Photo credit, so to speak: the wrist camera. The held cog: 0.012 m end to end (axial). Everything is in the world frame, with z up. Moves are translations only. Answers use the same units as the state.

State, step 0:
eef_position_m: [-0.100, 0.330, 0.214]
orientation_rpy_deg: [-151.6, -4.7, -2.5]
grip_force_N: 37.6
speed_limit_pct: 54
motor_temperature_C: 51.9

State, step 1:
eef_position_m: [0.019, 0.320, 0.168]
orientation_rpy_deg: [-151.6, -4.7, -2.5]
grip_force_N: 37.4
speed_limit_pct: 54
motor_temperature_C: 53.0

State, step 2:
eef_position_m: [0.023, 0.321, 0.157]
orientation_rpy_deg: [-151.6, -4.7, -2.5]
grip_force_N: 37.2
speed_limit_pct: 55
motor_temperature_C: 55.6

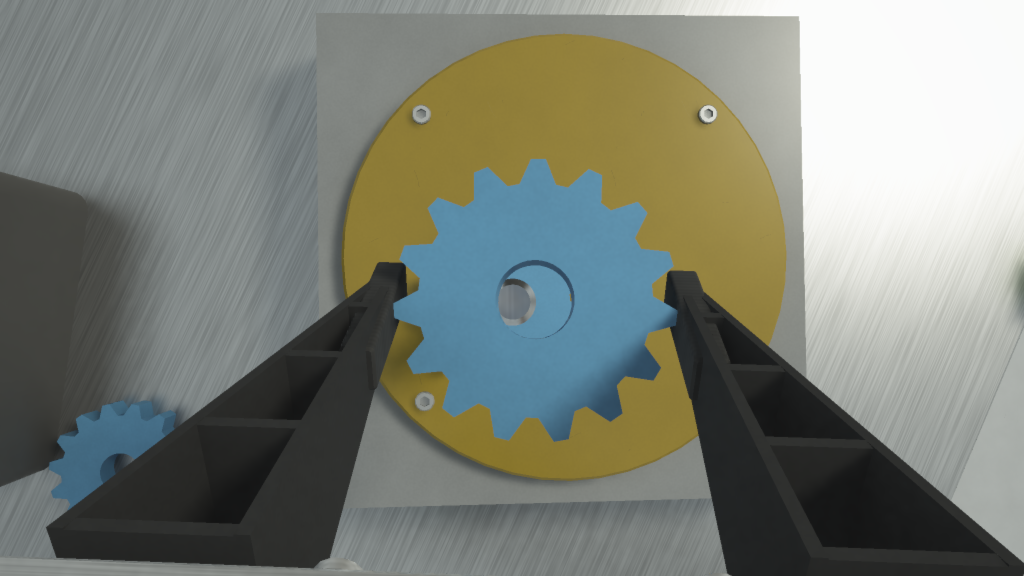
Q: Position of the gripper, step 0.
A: [-0.100, 0.330, 0.214]
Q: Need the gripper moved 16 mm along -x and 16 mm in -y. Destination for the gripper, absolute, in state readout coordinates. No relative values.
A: [0.007, 0.305, 0.157]
